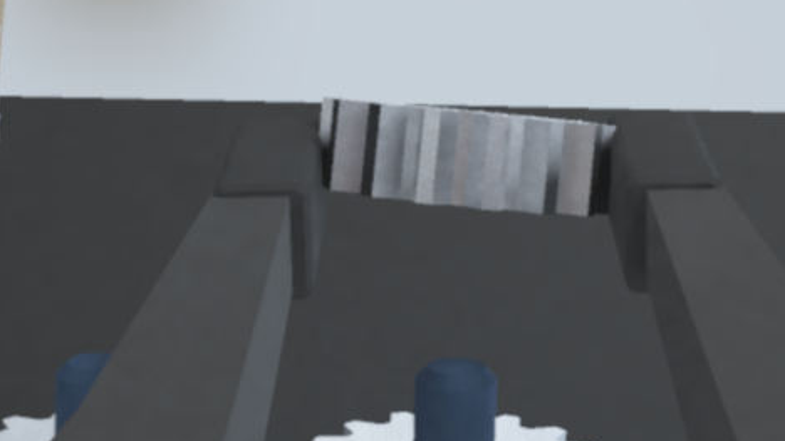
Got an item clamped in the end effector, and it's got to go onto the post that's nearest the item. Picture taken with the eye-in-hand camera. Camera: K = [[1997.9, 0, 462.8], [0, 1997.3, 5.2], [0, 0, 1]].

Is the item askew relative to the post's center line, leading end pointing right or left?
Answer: Left
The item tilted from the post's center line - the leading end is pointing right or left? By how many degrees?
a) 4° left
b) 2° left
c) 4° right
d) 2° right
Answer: a
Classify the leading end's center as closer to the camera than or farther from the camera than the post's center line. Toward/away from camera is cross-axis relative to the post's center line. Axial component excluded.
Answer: Farther
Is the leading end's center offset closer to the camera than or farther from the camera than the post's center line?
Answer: Farther
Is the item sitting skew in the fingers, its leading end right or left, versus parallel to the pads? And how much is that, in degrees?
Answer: Left, 7°
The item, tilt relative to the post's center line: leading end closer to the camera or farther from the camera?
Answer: Closer
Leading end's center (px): (461, 199)
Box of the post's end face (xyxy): [427, 357, 485, 375]
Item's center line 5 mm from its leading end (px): (466, 141)
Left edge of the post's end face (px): (427, 365)
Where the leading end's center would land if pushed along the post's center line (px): (456, 349)
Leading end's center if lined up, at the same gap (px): (460, 211)
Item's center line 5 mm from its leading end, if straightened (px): (462, 142)
